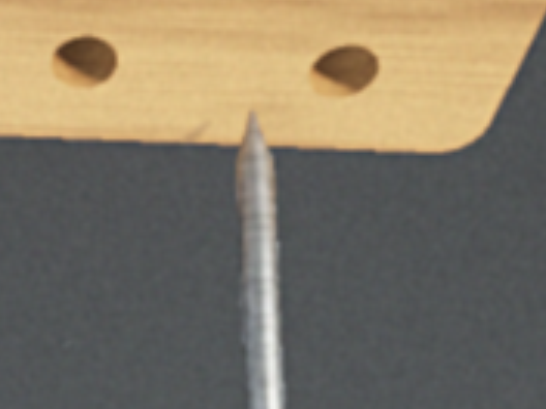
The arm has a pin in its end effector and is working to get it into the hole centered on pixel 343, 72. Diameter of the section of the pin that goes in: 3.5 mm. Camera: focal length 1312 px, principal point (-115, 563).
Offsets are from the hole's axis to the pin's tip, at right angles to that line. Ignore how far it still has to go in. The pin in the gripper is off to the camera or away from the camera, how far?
Away from the camera, 0.8 mm.
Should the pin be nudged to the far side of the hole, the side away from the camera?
No
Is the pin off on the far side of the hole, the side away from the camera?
Yes
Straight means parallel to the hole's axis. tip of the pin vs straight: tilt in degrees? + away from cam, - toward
-26°
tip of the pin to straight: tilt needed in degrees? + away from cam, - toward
+26°
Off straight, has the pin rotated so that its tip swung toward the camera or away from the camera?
Toward the camera
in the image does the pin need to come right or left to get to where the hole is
right
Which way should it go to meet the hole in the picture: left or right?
Right
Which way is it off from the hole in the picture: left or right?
Left
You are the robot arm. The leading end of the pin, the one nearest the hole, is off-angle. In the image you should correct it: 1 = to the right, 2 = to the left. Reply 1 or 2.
2
